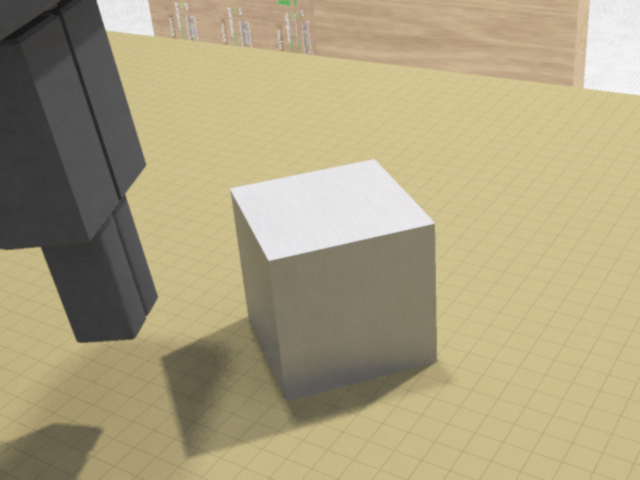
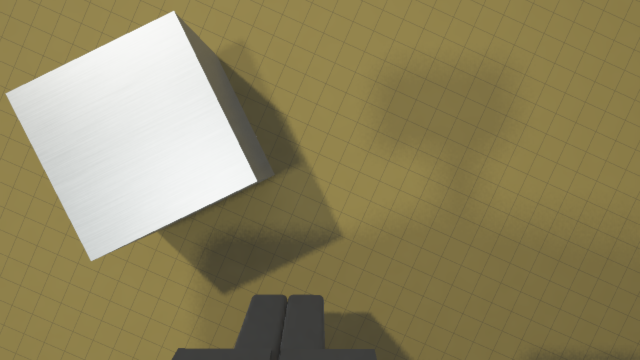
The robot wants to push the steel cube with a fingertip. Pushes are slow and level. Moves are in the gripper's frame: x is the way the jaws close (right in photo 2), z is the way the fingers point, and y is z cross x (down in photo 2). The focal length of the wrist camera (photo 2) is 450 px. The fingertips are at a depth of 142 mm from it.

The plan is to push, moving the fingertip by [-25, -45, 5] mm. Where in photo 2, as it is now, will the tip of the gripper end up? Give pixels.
[207, 178]

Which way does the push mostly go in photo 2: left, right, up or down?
up

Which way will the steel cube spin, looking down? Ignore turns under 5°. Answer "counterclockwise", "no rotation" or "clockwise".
counterclockwise

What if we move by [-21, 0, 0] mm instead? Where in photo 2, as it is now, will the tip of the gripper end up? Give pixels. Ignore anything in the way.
[219, 321]

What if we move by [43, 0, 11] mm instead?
[417, 307]

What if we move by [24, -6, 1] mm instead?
[363, 302]

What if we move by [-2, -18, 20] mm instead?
[287, 247]
